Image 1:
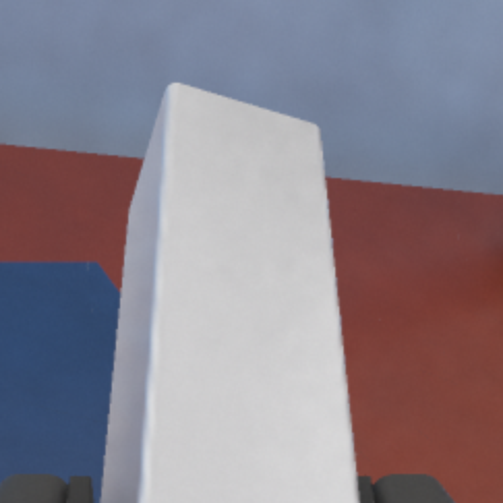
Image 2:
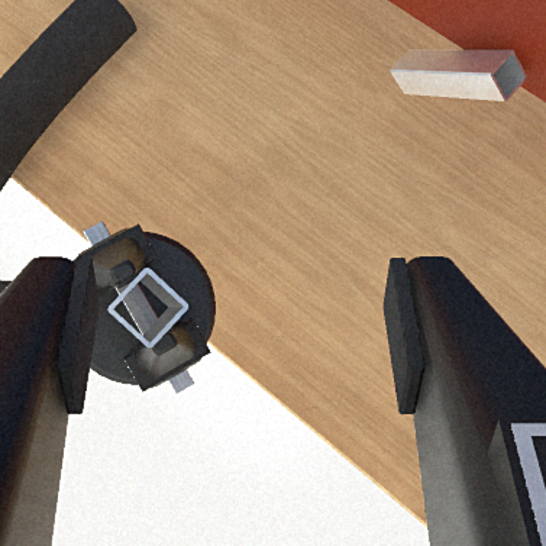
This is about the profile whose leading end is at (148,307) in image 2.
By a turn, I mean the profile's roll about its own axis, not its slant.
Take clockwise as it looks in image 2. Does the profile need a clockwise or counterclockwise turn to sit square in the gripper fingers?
clockwise
